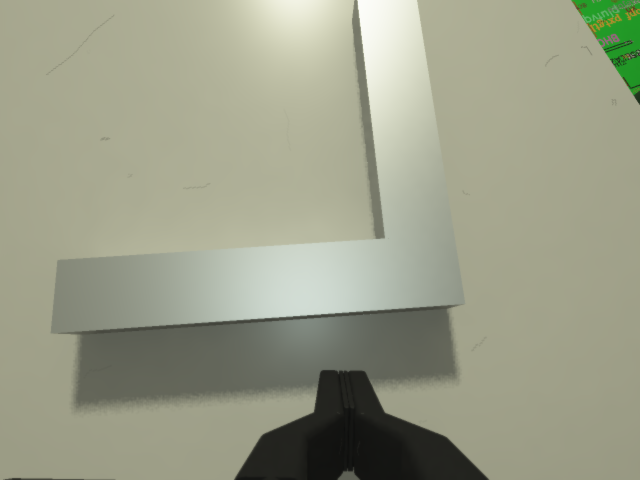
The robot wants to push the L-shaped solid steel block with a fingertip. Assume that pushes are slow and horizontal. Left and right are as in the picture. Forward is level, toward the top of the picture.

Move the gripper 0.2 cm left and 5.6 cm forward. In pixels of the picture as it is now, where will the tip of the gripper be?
(335, 238)

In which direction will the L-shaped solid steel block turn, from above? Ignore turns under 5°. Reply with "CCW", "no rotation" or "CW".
no rotation
